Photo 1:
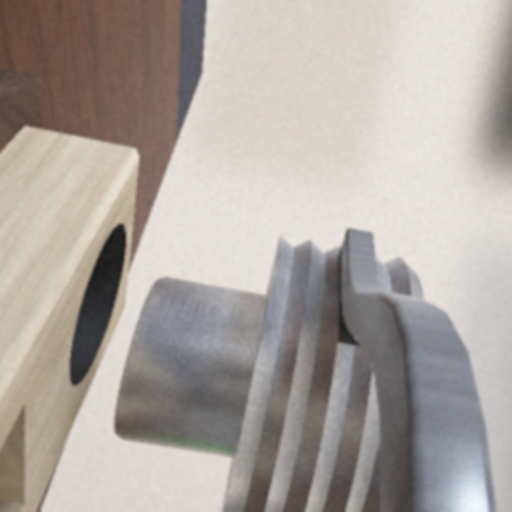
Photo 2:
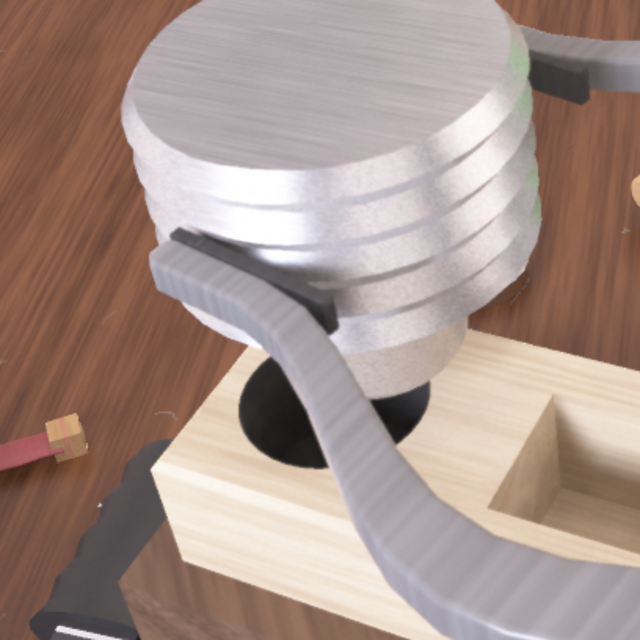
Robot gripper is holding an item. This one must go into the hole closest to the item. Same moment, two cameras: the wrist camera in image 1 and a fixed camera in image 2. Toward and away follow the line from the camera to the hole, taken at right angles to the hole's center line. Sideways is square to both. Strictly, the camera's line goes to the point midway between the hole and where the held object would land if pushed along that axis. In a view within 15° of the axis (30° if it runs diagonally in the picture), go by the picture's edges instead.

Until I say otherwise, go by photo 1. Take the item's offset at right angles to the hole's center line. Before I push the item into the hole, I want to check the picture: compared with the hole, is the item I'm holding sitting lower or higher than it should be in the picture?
lower

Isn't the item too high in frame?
No
